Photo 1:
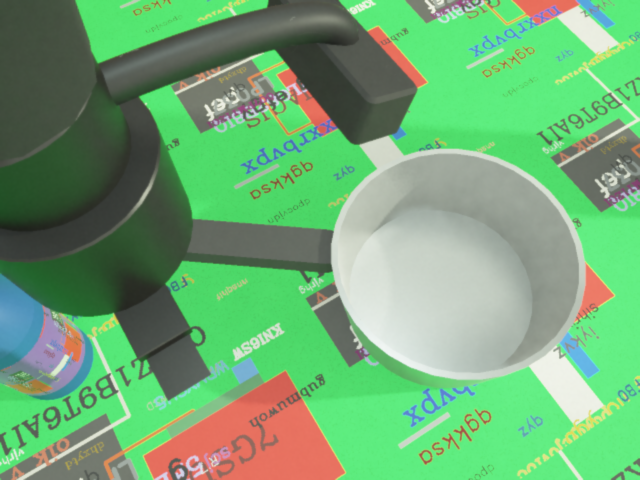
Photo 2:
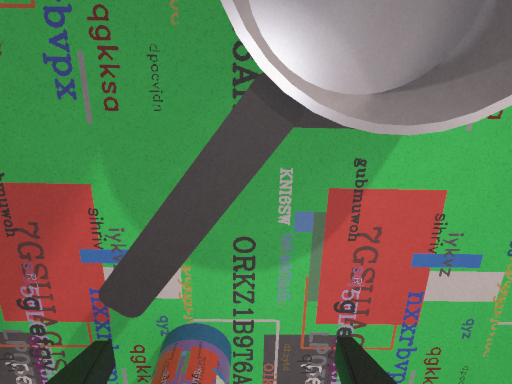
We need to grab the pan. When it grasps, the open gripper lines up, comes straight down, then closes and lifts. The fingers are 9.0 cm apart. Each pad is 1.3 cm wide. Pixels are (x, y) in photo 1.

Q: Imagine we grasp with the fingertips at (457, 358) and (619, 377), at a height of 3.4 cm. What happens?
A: It swings in the fingers, since they grip too far from its center of mass.
